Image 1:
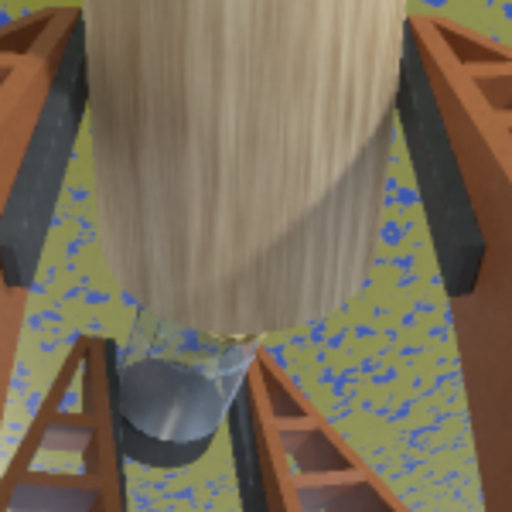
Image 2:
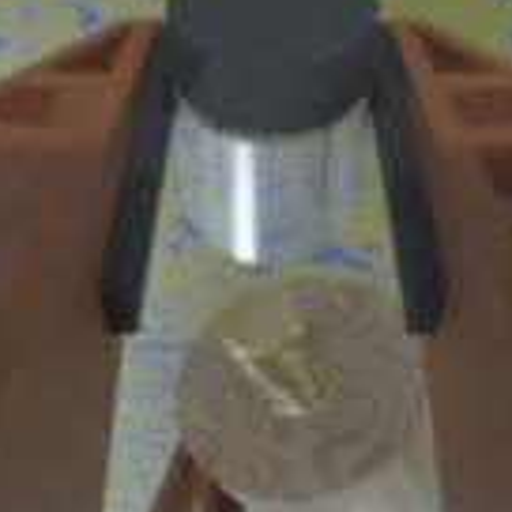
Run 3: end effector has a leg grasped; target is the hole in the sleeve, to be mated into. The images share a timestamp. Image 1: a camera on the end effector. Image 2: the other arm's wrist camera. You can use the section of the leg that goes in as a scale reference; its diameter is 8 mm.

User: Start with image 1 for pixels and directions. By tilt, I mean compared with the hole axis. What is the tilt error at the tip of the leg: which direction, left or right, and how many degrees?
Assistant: Right, 13°
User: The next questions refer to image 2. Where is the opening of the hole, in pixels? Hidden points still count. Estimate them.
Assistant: (272, 195)
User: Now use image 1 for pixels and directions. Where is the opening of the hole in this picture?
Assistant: (197, 327)
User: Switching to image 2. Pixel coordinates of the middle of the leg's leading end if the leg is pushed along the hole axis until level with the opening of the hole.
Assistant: (260, 260)
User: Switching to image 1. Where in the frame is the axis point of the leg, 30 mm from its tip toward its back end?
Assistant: (242, 102)
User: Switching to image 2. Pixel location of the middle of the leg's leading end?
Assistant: (261, 317)
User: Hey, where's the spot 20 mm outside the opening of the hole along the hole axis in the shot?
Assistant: (272, 308)
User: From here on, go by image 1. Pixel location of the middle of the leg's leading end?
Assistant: (238, 319)
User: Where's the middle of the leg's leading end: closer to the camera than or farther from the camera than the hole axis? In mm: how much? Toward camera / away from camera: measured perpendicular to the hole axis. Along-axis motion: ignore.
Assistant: closer, 6 mm
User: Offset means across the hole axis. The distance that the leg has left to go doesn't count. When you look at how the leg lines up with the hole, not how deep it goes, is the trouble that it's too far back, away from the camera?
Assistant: No
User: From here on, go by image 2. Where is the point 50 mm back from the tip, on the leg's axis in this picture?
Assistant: (364, 485)
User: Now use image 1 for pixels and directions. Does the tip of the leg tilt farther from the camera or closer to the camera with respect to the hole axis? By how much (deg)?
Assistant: farther, 7°
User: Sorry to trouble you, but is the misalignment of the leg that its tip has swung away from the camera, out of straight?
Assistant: Yes
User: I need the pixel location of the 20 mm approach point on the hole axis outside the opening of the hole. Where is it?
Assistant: (242, 211)
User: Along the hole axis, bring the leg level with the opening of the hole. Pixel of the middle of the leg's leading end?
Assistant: (215, 370)
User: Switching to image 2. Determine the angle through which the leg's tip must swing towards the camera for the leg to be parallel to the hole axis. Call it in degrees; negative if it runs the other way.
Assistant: 1
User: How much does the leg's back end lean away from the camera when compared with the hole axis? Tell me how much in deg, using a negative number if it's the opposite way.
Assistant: -1
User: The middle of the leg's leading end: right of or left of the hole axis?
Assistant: left
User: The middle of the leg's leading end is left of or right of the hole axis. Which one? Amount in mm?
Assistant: left, 1 mm
